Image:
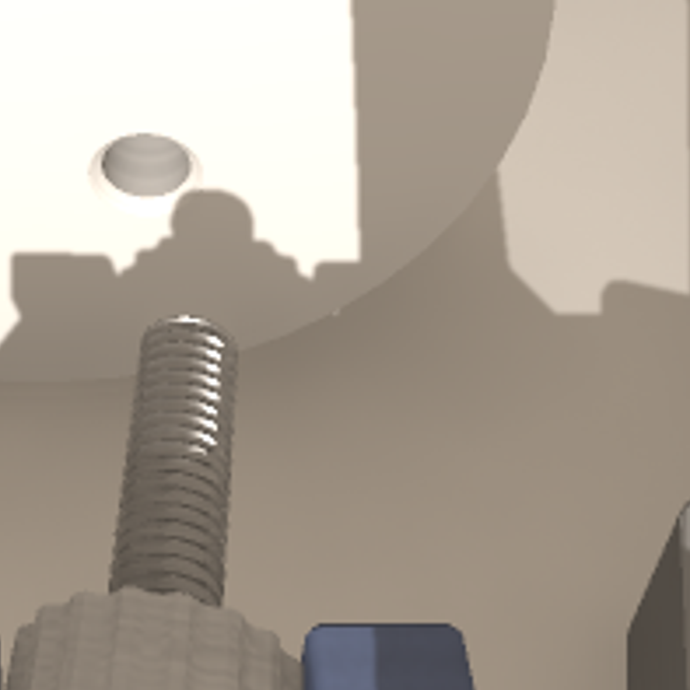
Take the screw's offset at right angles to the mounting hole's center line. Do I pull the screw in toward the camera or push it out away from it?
Push it out away from the camera, 5.8 mm.

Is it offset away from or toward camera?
Toward

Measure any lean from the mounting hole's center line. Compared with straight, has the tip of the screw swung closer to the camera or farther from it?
farther

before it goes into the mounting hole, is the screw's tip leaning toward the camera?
no

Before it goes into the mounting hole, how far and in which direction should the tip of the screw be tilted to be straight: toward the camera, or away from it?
2° toward the camera

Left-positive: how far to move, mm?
4.0 mm

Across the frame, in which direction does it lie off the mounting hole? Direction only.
right

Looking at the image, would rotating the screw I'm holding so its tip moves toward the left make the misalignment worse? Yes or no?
No

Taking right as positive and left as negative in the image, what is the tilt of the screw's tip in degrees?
5°
